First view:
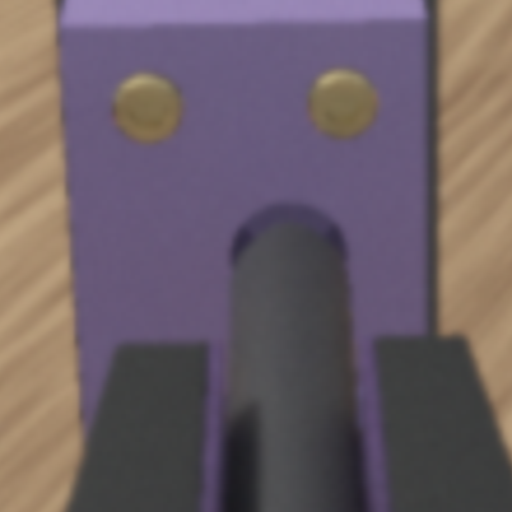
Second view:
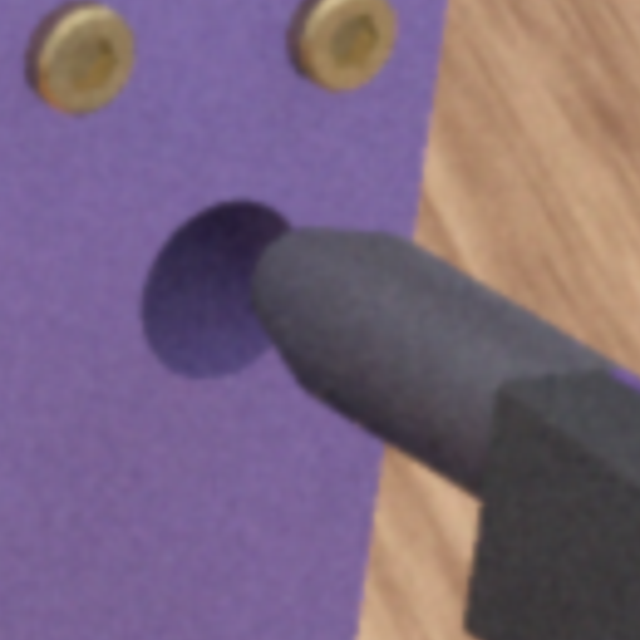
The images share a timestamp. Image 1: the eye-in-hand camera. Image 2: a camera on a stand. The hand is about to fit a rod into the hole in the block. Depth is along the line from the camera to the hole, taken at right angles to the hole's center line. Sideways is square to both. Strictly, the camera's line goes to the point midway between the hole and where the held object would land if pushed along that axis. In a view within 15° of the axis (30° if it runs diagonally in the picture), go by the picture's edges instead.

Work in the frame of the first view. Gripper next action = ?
Move the rod 2 mm away from the camera. Then slide it straight in.
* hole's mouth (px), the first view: (289,256)
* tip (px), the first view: (289,255)
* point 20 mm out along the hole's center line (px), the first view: (292,390)
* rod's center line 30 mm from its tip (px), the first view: (295,479)
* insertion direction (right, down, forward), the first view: [-0.05, -0.37, 0.93]
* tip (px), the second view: (300,281)
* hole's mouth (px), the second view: (222,290)
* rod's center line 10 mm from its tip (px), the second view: (441,367)
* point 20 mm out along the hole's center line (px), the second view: (505,464)
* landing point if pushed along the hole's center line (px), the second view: (230,238)
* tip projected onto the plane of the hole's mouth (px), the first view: (289,225)
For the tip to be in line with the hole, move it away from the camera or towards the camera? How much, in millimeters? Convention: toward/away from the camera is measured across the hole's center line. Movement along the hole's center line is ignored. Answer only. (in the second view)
away, 1 mm
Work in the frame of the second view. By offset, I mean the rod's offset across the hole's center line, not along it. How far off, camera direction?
1 mm too close to the camera.
